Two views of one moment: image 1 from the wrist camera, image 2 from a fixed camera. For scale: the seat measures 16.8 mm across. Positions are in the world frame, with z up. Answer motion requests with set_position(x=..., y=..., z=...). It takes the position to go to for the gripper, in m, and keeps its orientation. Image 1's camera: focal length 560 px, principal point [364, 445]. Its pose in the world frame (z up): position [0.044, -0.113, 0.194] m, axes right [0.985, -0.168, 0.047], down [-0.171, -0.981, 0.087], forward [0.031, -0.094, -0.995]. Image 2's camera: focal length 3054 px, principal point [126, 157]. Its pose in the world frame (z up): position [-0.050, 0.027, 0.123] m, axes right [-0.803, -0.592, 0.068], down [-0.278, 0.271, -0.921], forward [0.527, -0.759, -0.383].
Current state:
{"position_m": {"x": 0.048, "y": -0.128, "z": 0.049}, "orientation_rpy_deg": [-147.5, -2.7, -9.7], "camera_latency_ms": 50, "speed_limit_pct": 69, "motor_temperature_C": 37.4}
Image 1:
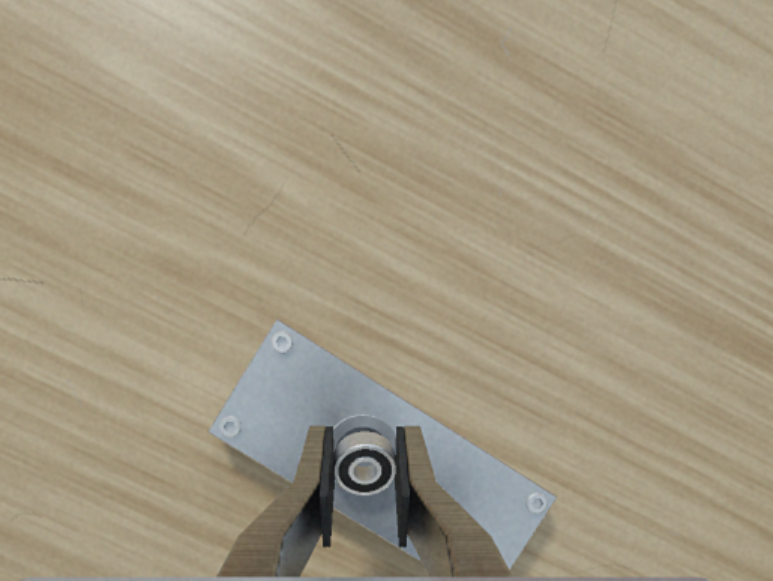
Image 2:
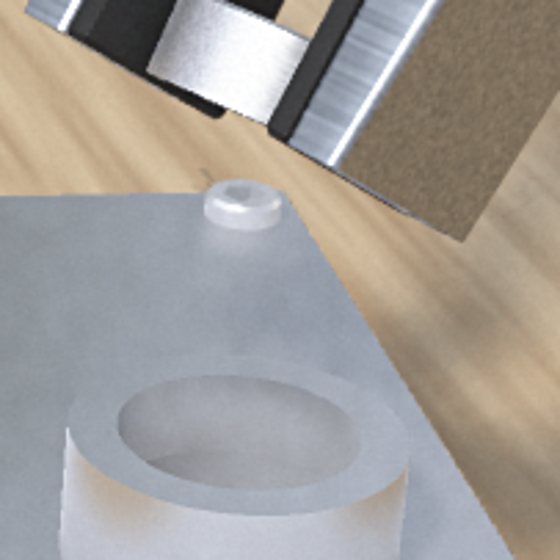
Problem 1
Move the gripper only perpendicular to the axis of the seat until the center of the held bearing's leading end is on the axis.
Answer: set_position(x=0.048, y=-0.130, z=0.049)
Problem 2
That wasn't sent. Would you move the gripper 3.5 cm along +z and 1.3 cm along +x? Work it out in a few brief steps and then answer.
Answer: Now at {"x": 0.048, "y": -0.128, "z": 0.049}
Move by {"x": 0.013, "y": 0.000, "z": 0.035}
x: 0.048 + 0.013 = 0.061
y: -0.128 + 0.000 = -0.128
z: 0.049 + 0.035 = 0.084
Answer: set_position(x=0.061, y=-0.128, z=0.084)
